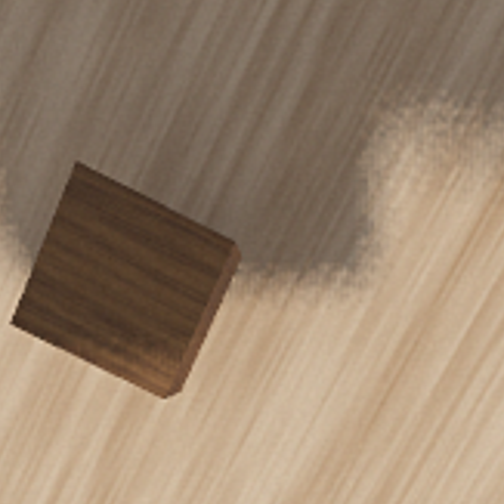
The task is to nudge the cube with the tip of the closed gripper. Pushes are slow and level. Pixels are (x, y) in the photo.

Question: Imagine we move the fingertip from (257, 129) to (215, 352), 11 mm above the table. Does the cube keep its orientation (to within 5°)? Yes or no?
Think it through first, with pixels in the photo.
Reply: In the photo, it goes mostly down.
The center of mass is at (134, 288). Projected to the push's height, it's at (139, 290).
The push's line passes right of the center of mass.
Pushing down, right of the center of mass, turns it clockwise.
Answer: No
